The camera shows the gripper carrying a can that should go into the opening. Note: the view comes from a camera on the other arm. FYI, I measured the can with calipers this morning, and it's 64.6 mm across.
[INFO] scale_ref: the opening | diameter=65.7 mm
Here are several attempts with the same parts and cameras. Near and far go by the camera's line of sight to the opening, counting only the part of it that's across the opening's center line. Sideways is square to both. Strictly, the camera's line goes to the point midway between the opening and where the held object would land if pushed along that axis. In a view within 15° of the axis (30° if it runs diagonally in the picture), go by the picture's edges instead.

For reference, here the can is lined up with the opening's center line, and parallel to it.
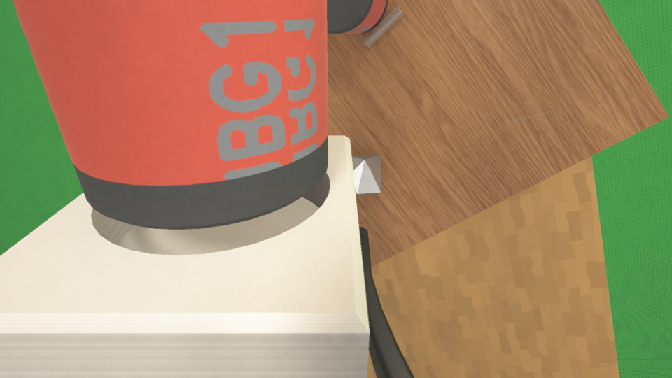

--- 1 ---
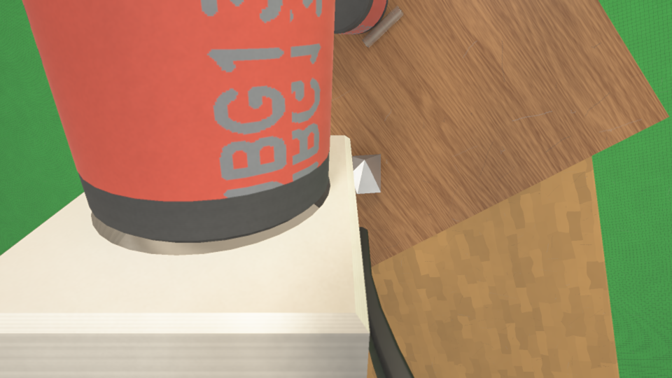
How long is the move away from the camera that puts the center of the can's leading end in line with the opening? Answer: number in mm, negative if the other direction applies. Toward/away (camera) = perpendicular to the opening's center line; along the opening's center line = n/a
0.0
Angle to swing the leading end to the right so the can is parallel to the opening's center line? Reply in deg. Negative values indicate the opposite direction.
+2
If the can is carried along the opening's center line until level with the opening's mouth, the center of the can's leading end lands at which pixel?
(219, 185)

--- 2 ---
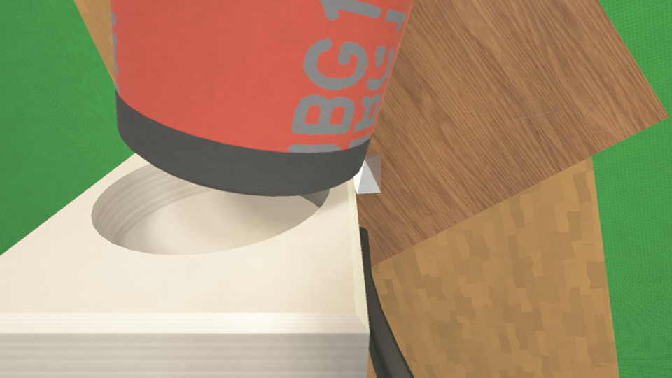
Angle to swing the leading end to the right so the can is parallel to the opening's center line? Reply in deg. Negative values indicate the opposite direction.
+13
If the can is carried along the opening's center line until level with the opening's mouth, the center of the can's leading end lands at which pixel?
(256, 183)

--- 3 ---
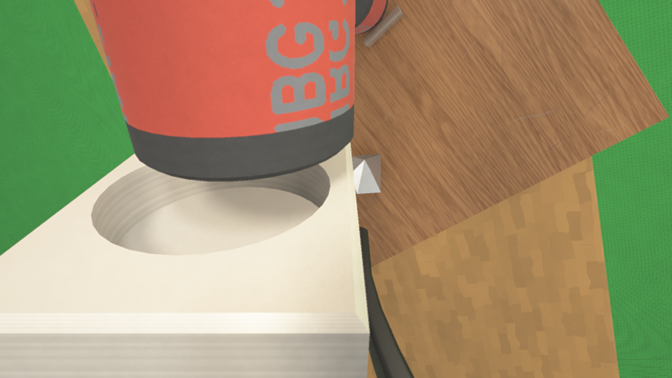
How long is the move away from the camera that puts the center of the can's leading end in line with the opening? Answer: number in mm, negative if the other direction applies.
-9.2
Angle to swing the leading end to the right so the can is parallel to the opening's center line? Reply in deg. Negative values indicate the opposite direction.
-1
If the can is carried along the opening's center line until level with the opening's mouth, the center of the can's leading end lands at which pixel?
(254, 169)

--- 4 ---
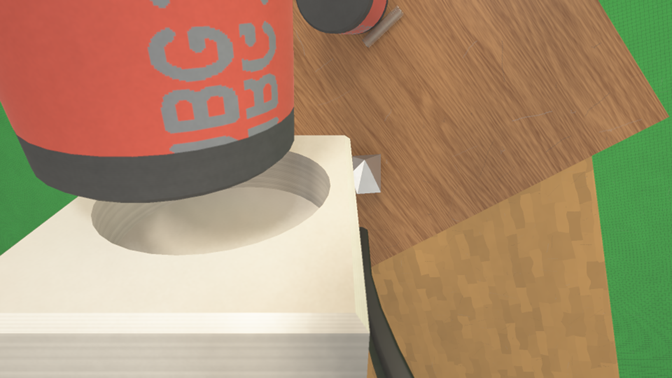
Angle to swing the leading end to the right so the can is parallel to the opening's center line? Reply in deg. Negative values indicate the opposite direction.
+1
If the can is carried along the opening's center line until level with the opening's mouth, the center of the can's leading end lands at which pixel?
(187, 186)

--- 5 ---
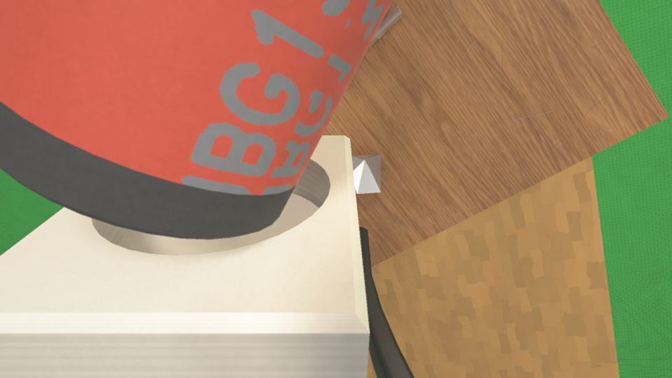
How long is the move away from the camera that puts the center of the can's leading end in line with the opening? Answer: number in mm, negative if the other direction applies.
+11.0
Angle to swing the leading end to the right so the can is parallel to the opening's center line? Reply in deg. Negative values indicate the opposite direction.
+29
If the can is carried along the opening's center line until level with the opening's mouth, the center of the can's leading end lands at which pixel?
(169, 214)

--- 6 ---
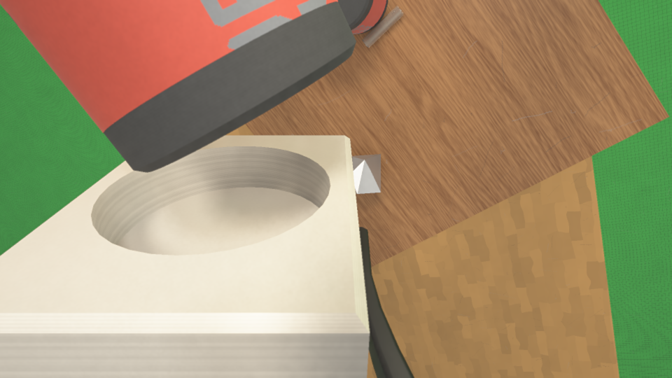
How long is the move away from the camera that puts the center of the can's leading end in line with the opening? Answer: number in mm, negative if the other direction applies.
+3.5
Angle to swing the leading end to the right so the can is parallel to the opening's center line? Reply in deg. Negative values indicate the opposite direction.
-25
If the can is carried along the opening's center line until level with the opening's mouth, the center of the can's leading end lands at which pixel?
(259, 186)

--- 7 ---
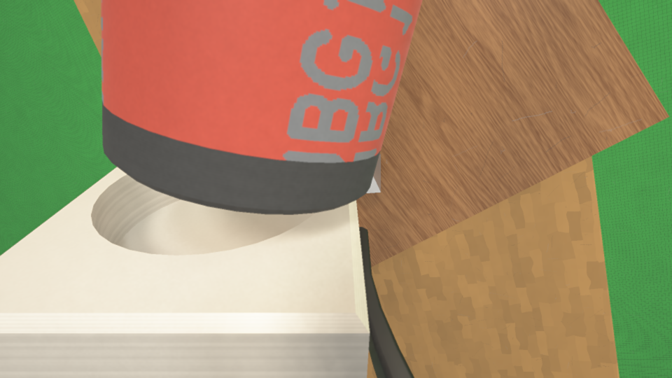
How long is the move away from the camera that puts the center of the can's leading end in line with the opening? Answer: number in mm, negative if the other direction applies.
+11.3
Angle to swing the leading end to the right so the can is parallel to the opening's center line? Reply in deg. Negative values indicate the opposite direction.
+14
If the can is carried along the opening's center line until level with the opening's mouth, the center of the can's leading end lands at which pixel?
(254, 199)
